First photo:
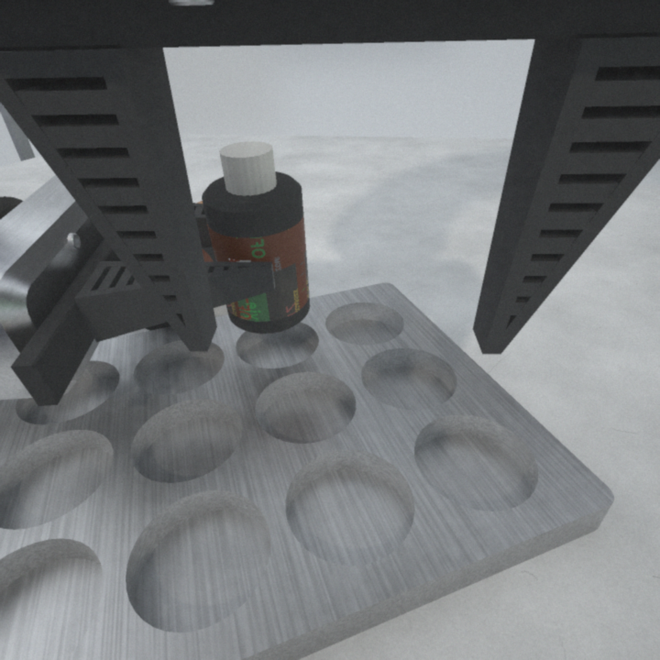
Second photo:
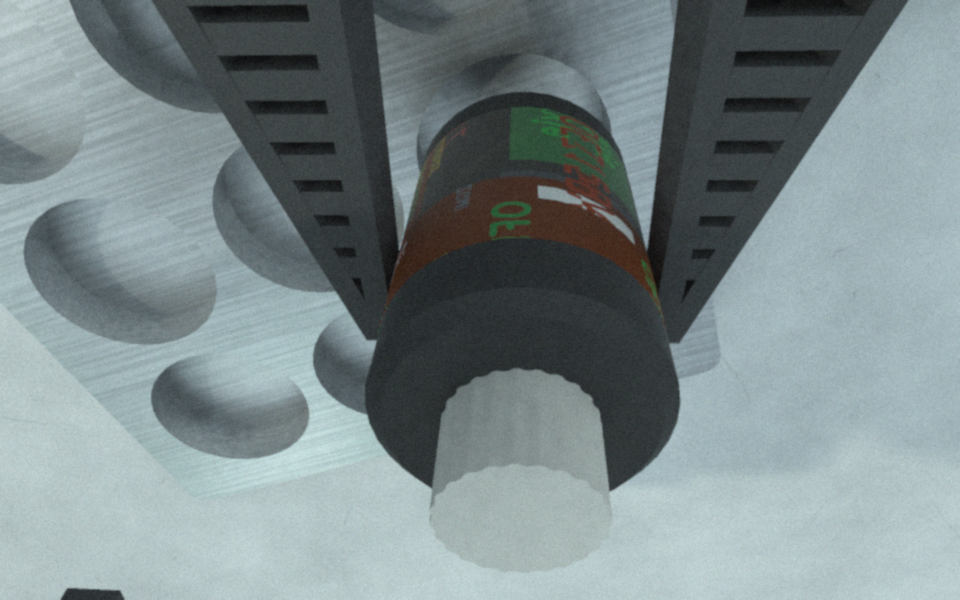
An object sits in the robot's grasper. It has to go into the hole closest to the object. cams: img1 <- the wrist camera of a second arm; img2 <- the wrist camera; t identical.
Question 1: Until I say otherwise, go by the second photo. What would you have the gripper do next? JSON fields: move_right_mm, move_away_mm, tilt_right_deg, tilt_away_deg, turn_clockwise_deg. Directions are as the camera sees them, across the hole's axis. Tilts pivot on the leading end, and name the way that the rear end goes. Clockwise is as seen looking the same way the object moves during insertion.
{"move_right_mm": -0.2, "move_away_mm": 1.6, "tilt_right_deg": 6, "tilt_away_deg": 1, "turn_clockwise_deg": 0}
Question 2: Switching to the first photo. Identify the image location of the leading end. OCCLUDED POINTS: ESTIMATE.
x=269, y=311
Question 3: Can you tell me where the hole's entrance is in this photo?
x=277, y=342
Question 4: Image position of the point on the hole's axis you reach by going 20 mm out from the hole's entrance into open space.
x=272, y=303
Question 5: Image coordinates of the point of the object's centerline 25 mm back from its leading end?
x=262, y=259
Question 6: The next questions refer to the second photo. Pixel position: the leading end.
x=522, y=186
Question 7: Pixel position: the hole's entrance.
x=514, y=152
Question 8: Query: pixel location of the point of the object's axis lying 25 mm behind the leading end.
x=521, y=272
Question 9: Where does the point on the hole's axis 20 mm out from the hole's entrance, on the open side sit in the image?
x=525, y=205
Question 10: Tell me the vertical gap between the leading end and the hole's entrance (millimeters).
16.4
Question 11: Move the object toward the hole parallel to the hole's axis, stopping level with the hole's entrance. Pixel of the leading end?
x=514, y=144
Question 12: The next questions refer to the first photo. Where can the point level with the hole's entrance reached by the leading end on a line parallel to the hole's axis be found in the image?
x=273, y=342
